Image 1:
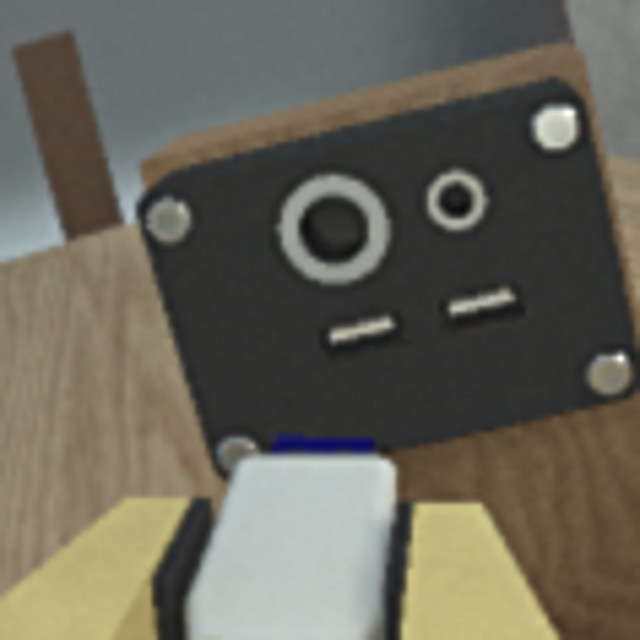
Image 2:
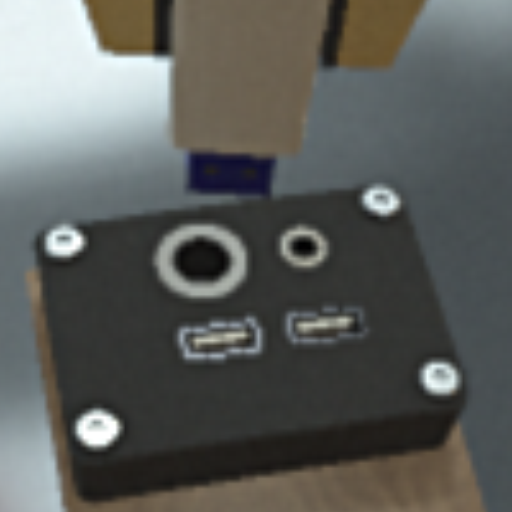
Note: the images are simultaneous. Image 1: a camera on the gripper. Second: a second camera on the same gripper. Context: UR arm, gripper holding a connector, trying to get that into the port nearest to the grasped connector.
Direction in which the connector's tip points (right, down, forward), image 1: [-0.03, -0.20, 0.98]
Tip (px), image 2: (227, 184)
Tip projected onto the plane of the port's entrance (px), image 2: (214, 342)
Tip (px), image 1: (325, 452)
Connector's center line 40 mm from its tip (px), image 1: (290, 619)
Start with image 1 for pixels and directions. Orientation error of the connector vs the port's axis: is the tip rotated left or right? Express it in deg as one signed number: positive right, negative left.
-1
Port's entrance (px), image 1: (362, 337)
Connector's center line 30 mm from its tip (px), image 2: (245, 35)
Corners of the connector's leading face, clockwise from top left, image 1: (275, 435), (374, 435), (375, 470), (277, 469)
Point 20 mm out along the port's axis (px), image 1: (351, 380)
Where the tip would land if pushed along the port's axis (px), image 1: (355, 340)
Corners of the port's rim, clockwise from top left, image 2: (182, 332), (253, 322), (259, 347), (188, 357)
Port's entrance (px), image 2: (221, 339)
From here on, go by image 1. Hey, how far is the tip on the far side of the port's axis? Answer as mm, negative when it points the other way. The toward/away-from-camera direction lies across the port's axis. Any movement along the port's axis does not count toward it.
1
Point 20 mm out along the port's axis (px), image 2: (227, 276)
